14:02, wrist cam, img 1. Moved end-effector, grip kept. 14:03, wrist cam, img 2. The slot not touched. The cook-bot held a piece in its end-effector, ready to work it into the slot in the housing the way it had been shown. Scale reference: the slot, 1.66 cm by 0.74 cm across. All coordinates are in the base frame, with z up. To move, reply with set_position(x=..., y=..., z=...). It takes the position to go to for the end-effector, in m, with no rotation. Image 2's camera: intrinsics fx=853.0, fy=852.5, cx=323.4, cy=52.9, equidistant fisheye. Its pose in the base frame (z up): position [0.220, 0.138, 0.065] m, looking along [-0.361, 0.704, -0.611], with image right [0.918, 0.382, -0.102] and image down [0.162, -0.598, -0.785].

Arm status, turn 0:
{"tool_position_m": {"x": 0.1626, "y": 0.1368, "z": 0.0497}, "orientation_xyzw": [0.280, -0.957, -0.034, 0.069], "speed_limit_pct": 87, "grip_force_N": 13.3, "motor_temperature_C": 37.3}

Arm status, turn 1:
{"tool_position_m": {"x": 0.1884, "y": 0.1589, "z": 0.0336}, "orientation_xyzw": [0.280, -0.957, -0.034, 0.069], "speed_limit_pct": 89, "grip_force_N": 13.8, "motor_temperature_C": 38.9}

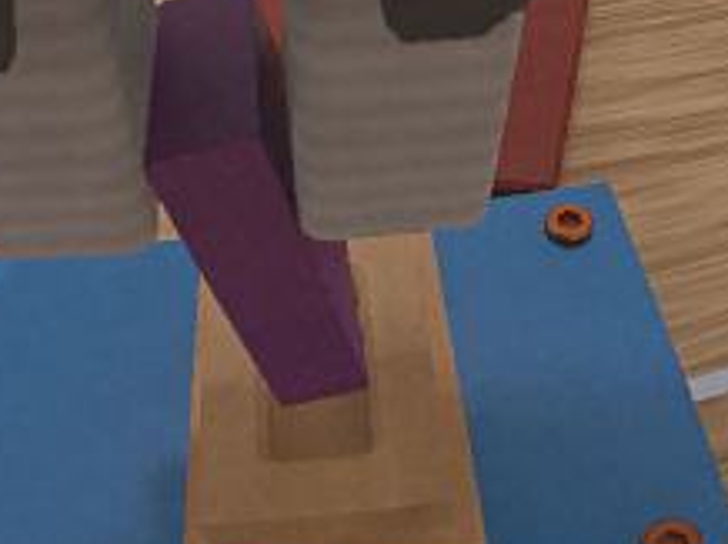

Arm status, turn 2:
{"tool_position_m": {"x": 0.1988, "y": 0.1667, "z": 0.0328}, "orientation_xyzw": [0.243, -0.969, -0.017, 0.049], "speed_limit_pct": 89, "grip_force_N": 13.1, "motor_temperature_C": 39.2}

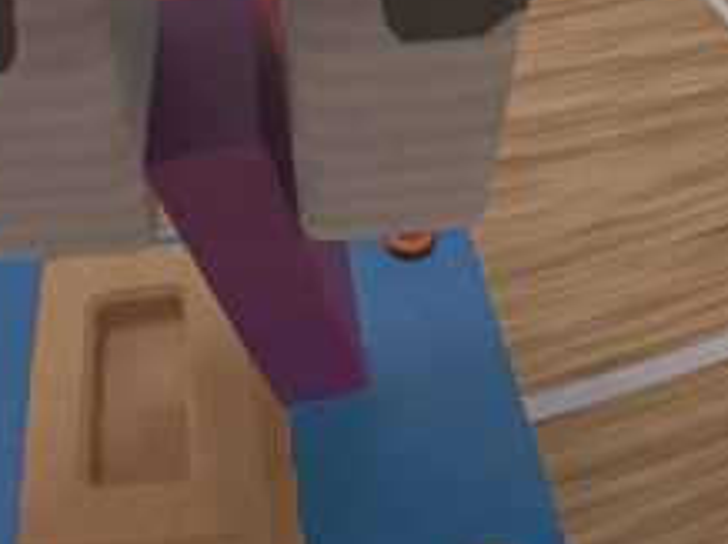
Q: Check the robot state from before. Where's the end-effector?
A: {"x": 0.1988, "y": 0.1667, "z": 0.0328}

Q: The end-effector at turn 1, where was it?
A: {"x": 0.1884, "y": 0.1589, "z": 0.0336}

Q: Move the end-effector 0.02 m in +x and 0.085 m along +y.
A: set_position(x=0.2188, y=0.2517, z=0.0328)
